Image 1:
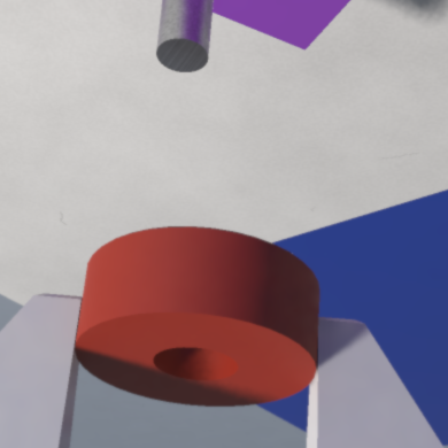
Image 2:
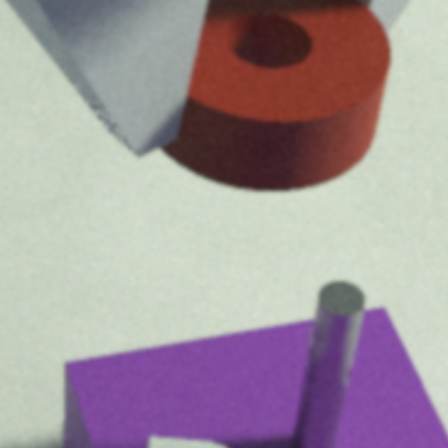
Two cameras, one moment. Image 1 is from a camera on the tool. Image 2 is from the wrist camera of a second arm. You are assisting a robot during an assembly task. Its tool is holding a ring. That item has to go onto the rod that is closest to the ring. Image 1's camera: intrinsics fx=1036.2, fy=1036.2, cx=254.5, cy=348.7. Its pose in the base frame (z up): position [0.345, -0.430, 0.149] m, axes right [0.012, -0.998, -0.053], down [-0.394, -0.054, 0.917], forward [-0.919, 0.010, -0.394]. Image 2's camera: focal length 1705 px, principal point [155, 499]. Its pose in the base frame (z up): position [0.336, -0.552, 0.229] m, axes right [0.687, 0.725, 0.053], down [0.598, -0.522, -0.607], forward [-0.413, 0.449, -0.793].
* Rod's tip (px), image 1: [182, 55]
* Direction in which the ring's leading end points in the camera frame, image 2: [-0.07, 0.61, 0.79]
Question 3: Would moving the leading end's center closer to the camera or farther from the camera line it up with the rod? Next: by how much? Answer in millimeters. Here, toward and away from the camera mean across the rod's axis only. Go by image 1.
14.7 mm closer
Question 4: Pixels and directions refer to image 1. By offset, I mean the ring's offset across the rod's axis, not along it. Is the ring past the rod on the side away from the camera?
Yes
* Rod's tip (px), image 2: [341, 297]
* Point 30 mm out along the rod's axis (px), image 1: [160, 273]
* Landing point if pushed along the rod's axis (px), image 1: [216, 130]
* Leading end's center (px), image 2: [258, 113]
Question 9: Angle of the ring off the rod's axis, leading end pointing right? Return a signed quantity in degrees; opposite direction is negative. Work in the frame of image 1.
1
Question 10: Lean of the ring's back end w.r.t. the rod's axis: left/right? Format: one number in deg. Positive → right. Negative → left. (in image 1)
-1
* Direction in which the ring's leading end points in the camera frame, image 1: [0.07, -0.92, 0.40]
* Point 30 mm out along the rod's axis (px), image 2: [377, 120]
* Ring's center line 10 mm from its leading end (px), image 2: [268, 47]
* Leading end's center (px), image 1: [203, 284]
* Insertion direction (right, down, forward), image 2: [-0.05, 0.61, 0.79]
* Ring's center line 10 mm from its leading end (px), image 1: [196, 356]
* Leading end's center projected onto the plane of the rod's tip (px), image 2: [241, 249]
